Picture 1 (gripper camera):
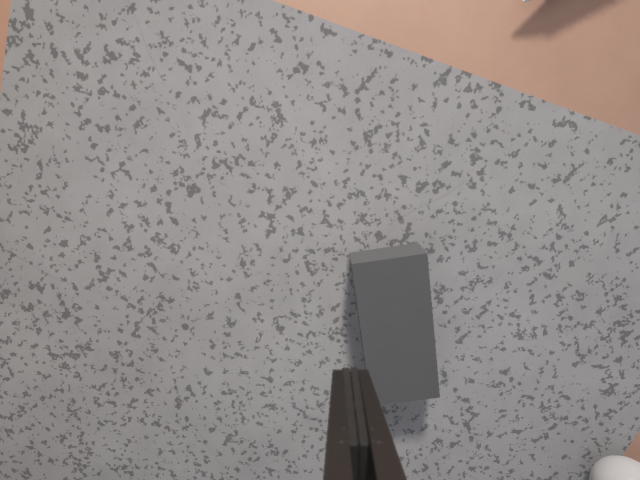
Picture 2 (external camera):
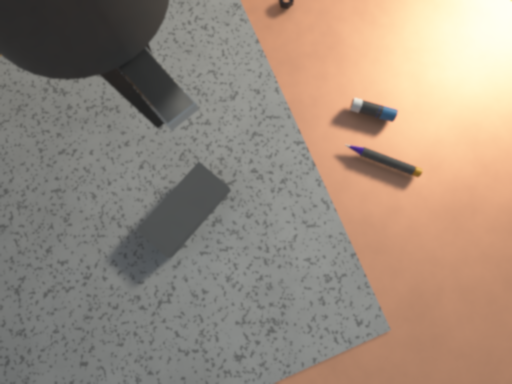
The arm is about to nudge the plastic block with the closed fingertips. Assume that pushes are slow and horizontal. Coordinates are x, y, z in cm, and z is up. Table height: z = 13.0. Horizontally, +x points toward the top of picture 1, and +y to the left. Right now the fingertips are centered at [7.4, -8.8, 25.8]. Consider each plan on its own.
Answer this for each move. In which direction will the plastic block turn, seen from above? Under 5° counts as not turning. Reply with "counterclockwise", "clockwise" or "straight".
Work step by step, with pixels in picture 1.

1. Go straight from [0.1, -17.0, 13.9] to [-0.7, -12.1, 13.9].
Center of mass: [394, 325]
Path: [462, 373] to [386, 383]
Looking along the push, its line passes 4.1 cm left of the center of mass.
Pushing on the left turns it clockwise.
Answer: clockwise

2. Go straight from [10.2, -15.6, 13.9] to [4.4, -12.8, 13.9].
Center of mass: [394, 325]
Path: [456, 218] to [401, 311]
The line of the push goes through the center of mass.
The fingertip meets that side 55° from head-on, so it slides along it, and the force ends up right of the center of mass.
That turns it counterclockwise.
Answer: counterclockwise
